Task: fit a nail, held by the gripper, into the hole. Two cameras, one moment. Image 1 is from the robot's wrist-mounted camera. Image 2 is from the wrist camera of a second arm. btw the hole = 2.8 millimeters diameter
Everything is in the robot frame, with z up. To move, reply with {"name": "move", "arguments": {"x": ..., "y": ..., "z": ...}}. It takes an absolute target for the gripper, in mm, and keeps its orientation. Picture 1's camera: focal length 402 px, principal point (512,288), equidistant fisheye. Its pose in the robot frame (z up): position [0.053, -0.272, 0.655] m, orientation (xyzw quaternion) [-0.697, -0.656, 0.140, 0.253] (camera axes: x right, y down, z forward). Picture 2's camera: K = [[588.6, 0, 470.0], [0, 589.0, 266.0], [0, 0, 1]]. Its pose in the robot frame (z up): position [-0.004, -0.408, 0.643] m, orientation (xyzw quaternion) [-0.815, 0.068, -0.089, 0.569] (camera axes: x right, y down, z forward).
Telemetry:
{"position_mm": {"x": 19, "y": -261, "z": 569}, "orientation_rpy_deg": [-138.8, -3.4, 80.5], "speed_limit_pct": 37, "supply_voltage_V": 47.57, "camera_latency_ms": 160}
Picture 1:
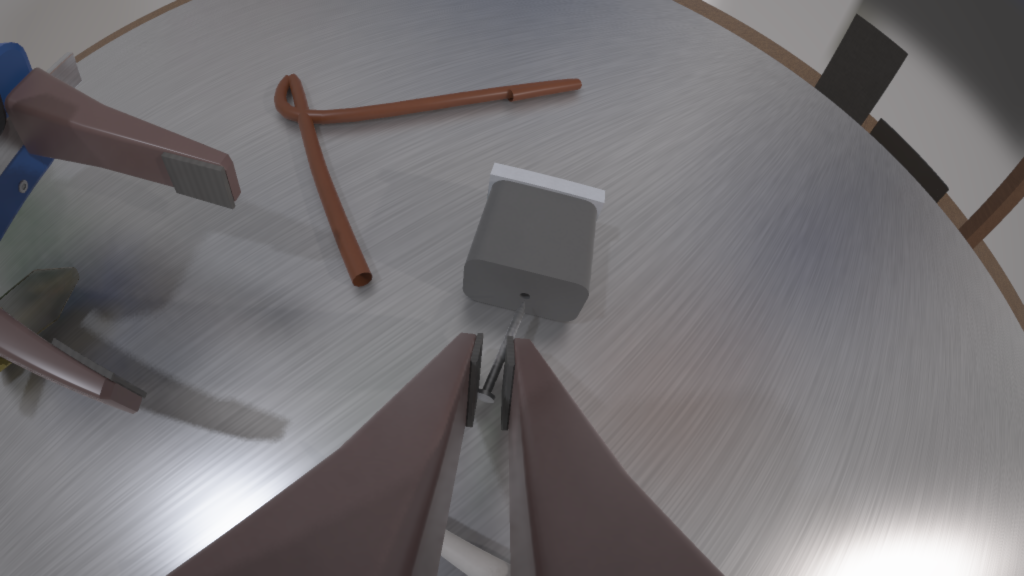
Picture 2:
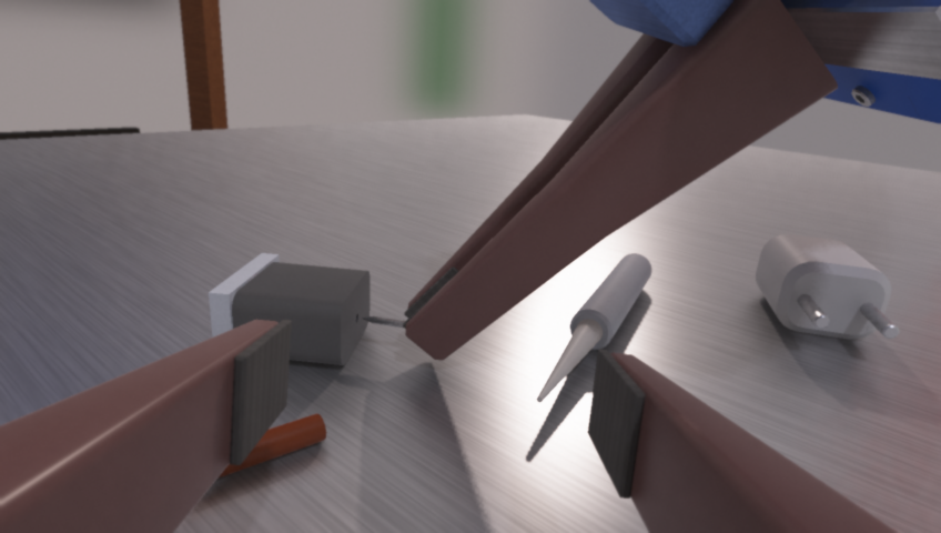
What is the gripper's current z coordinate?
569
